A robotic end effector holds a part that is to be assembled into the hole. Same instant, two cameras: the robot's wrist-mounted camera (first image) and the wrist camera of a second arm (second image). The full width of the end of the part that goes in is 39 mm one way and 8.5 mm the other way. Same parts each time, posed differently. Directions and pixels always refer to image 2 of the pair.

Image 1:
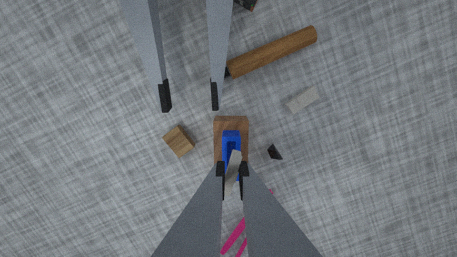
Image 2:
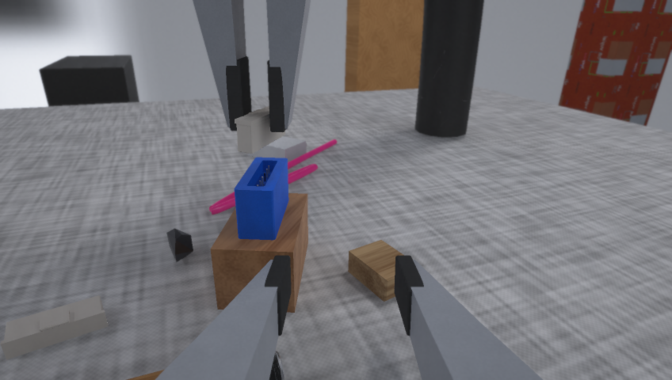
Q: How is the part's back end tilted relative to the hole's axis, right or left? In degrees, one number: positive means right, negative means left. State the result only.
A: 2
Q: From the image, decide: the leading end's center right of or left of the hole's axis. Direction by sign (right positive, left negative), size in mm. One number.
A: 0.7
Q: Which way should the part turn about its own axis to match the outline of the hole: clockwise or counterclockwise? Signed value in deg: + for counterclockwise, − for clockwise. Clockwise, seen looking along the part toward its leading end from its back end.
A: 16
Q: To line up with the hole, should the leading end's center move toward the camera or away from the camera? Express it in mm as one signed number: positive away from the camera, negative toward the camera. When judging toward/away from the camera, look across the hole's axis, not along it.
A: -2.9
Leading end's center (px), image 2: [263, 142]
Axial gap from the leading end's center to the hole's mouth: 15.9 mm

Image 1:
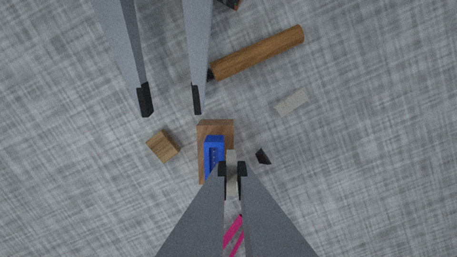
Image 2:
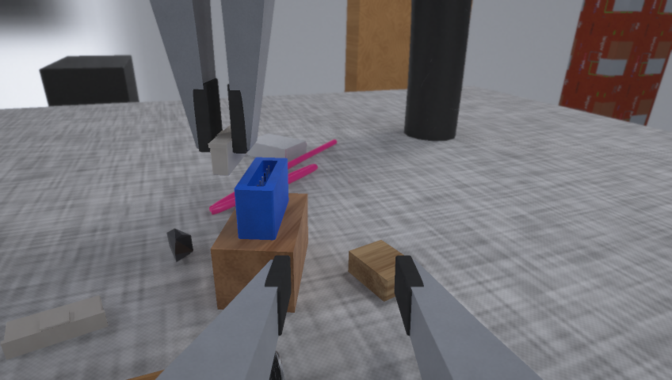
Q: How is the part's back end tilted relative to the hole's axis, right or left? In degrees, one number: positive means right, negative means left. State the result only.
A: 0
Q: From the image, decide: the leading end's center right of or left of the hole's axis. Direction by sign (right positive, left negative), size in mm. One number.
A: -16.4
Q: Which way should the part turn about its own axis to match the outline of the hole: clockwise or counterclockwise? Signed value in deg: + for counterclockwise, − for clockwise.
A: 0
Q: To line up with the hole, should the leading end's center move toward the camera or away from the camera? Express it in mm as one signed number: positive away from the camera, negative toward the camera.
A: -4.5
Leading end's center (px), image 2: [231, 162]
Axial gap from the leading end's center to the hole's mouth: 5.0 mm

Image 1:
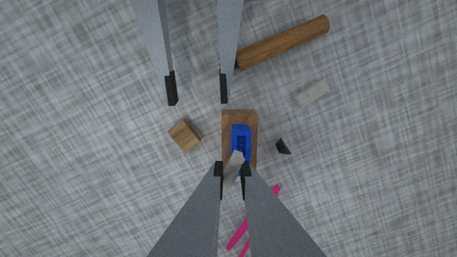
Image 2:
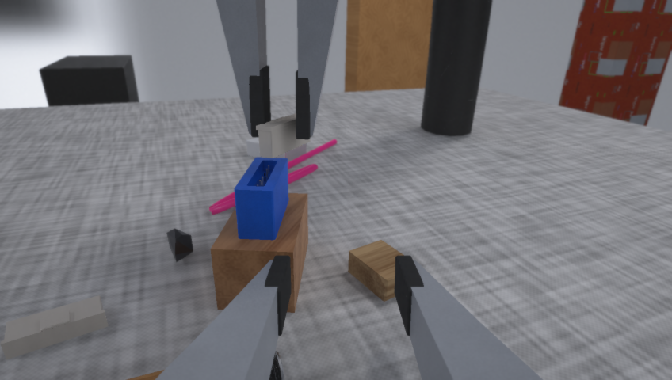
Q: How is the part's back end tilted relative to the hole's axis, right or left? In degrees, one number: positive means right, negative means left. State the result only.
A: -1
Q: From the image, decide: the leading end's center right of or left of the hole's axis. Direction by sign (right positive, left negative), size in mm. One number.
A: 13.3
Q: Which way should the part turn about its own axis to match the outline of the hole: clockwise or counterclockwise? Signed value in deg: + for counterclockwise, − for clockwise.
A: 25
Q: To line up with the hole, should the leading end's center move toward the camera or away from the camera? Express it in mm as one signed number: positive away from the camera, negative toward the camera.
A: -7.8
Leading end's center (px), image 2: [286, 148]
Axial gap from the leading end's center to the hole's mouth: 10.7 mm

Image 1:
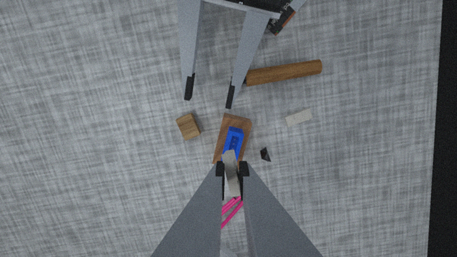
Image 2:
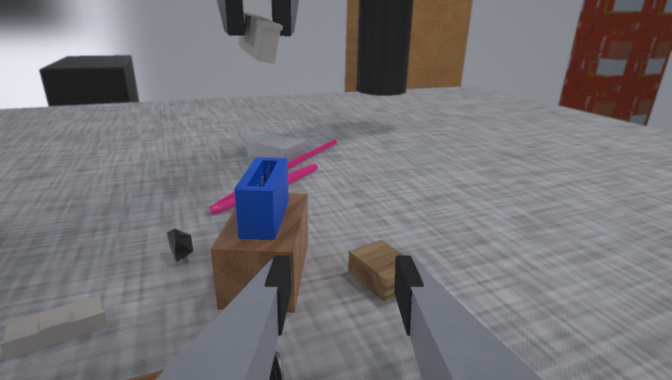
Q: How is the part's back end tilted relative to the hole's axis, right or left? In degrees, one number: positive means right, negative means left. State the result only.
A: 12
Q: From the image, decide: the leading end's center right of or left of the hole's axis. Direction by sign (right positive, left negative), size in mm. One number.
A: -0.9
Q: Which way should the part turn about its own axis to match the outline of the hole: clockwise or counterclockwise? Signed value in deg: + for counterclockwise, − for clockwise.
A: -27
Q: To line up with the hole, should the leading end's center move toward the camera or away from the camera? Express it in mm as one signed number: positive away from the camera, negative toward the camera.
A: 3.3
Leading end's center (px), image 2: [255, 54]
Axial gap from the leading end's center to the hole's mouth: 61.7 mm

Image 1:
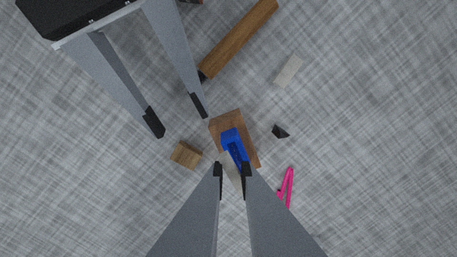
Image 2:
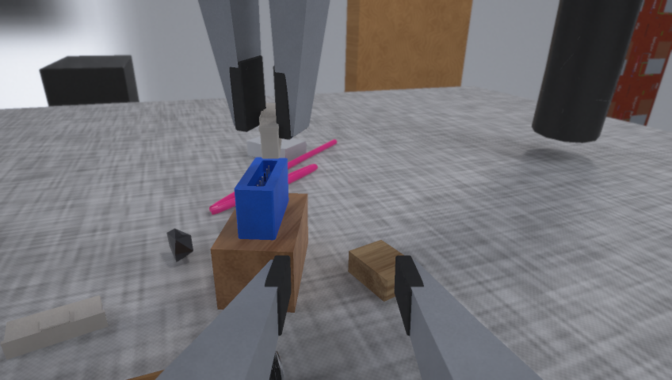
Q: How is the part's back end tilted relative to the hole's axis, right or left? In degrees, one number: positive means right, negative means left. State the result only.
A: -1
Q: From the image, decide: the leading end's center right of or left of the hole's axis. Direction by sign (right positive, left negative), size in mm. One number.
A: 5.9
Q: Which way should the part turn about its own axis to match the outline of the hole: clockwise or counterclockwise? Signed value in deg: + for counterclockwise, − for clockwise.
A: -6
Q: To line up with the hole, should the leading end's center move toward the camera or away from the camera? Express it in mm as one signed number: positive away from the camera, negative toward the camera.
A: 1.4
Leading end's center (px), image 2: [273, 144]
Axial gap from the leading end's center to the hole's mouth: 16.3 mm

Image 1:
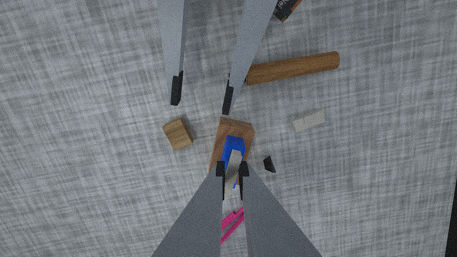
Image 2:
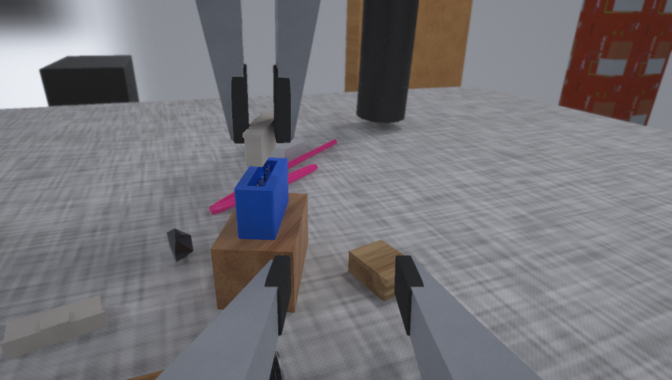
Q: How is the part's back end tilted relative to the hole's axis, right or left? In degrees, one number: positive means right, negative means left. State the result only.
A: 1
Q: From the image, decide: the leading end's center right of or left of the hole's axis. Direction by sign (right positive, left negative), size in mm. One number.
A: 0.7
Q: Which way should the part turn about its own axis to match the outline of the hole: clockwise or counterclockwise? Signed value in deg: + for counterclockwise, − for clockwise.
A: 3
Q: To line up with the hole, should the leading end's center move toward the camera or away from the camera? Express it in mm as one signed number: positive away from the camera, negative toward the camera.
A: 5.2
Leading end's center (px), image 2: [263, 152]
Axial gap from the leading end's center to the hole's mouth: 13.0 mm
